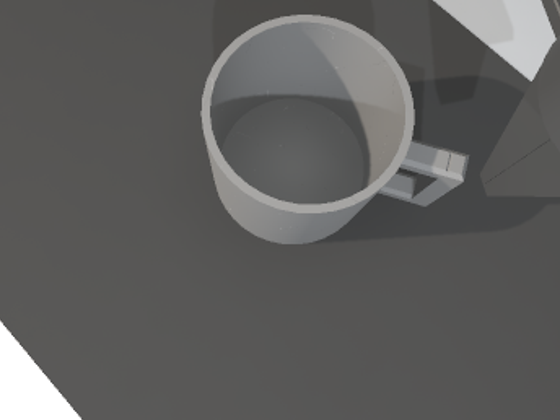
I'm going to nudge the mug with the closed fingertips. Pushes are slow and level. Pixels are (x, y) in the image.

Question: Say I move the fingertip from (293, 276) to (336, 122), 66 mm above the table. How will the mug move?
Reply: It slides, and turns counterclockwise by about 20° (seen from above).
